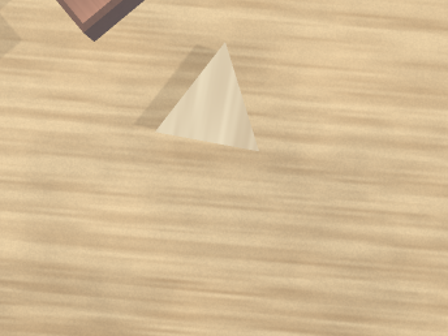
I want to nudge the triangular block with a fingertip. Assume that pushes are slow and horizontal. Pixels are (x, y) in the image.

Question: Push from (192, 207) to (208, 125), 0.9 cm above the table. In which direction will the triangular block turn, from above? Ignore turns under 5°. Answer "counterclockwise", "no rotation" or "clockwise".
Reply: no rotation
